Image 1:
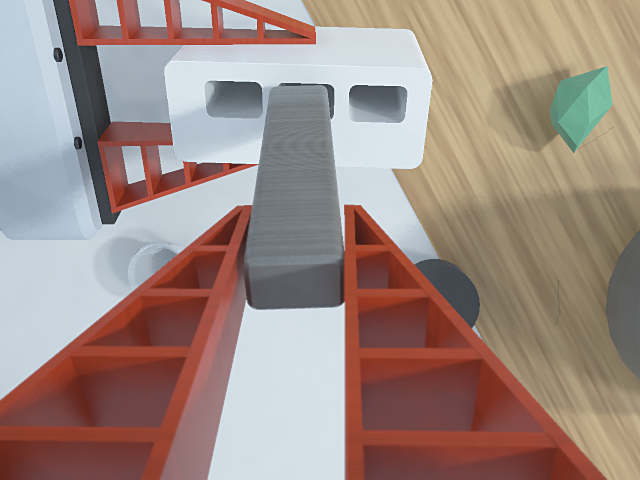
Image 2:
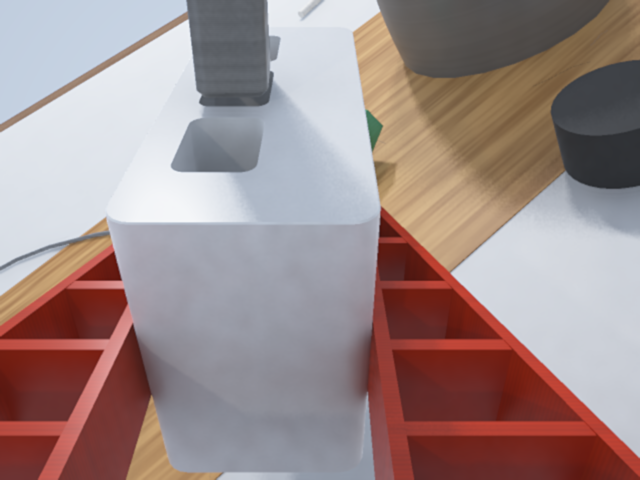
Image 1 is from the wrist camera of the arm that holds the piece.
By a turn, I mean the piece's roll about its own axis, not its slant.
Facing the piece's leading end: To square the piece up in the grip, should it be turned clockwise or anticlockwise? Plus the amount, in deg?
0°
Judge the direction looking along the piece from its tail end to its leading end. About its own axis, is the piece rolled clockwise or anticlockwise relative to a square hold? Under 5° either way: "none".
none
